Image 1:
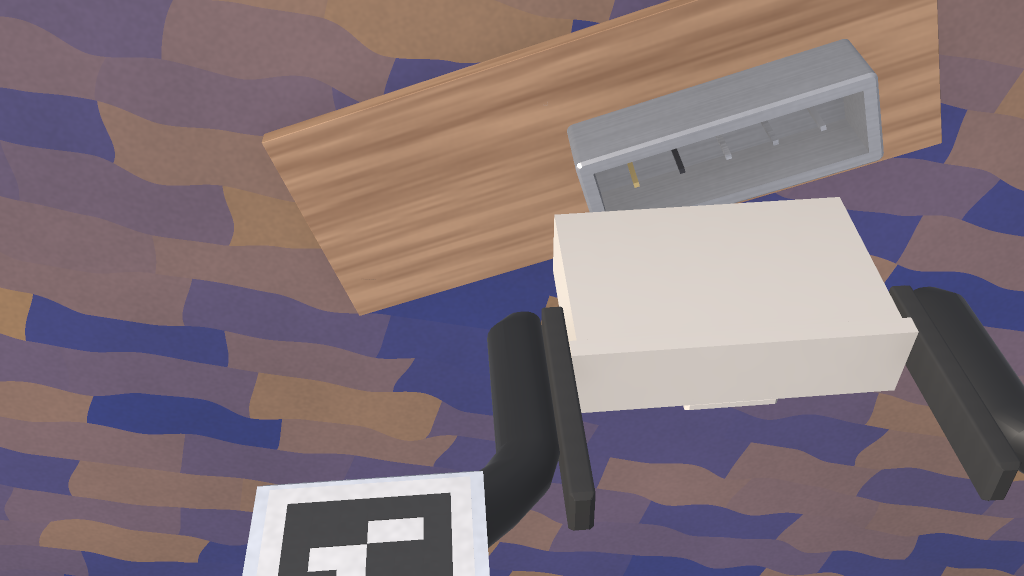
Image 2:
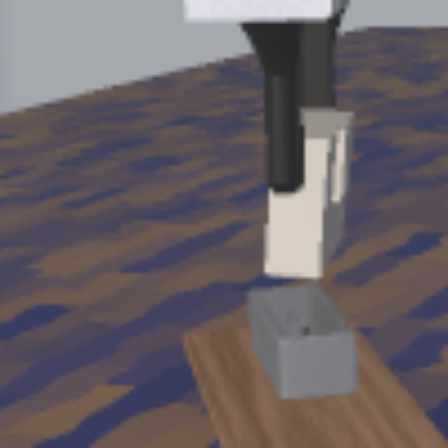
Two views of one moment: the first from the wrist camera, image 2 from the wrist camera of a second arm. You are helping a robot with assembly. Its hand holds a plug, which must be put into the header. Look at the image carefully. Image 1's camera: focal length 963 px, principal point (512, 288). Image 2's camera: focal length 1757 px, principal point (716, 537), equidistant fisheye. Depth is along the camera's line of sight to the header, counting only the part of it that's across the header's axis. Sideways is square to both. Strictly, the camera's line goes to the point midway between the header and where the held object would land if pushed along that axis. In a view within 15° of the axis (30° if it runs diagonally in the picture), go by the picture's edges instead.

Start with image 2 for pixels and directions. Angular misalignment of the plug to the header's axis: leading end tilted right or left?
Left

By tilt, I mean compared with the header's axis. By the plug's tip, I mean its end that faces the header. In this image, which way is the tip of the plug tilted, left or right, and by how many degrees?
Left, 5 degrees

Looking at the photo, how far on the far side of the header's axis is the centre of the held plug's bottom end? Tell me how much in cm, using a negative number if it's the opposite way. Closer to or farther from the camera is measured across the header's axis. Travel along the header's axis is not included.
-0.73

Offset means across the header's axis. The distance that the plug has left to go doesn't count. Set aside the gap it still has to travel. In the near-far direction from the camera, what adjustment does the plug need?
Move it farther from the camera.

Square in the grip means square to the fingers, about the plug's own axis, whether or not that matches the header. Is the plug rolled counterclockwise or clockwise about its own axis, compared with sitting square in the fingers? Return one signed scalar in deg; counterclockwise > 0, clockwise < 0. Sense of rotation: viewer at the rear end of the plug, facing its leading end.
0

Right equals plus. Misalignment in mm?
1.4 mm

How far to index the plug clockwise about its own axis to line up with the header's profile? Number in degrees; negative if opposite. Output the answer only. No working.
-17
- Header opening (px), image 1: (731, 163)
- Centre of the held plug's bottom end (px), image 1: (693, 232)
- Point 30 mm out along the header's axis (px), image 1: (806, 320)
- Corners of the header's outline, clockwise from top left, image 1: (593, 173), (863, 90), (869, 152), (610, 229)
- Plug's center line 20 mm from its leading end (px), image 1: (735, 359)
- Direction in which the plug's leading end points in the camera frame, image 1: [-0.08, -0.70, 0.71]
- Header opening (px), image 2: (299, 310)
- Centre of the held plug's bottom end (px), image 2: (305, 256)
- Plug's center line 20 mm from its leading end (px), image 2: (313, 134)
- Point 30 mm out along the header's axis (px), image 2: (293, 133)
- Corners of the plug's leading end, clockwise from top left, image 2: (293, 235), (342, 238), (319, 279), (264, 275)
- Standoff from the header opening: 1.07 cm
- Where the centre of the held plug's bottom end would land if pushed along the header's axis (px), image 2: (308, 320)
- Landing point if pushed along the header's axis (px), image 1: (674, 182)

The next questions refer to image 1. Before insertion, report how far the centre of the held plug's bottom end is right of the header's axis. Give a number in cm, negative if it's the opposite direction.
-0.74

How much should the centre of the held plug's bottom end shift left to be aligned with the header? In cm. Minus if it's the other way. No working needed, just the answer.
-0.74
